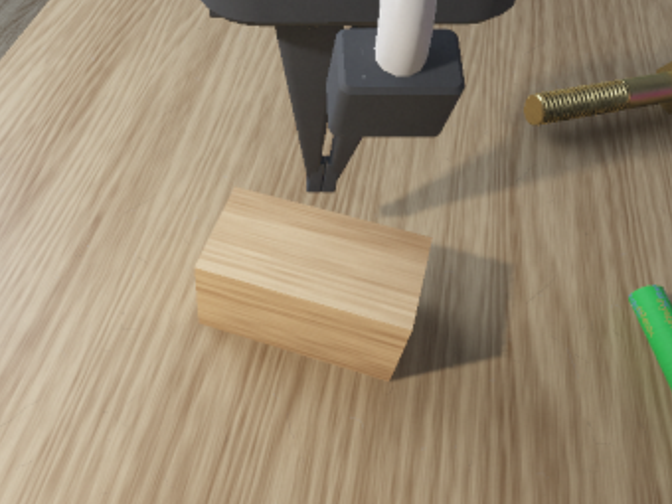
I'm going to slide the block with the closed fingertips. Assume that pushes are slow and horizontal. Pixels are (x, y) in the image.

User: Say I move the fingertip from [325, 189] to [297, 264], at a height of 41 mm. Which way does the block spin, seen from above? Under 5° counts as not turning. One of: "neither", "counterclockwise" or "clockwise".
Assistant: counterclockwise
